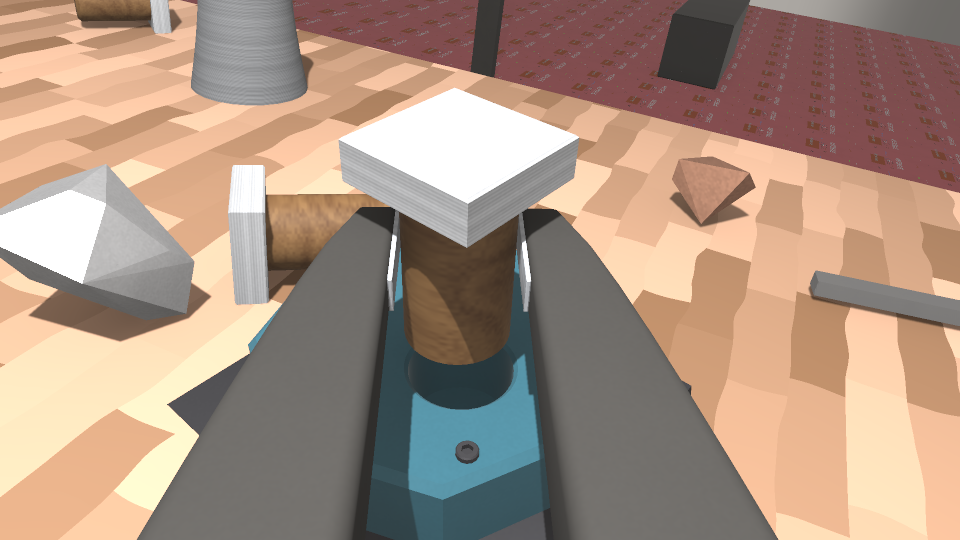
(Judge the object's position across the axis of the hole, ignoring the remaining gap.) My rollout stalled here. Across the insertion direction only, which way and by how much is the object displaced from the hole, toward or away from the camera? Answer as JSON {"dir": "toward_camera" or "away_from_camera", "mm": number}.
{"dir": "away_from_camera", "mm": 4.2}
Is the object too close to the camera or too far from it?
Too far
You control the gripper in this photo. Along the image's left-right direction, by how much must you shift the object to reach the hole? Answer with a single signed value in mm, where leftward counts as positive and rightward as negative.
-0.9 mm
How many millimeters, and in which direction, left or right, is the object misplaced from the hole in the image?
0.9 mm, left
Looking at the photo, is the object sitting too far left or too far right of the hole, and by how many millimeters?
Too far left, 0.9 mm
